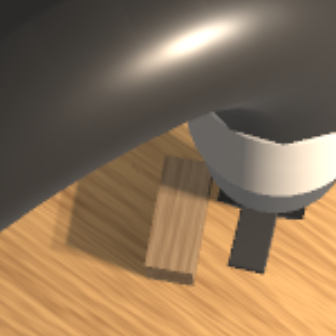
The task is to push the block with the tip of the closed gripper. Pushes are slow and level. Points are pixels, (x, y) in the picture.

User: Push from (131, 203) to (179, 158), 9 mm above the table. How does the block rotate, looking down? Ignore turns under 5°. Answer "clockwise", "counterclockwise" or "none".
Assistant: clockwise
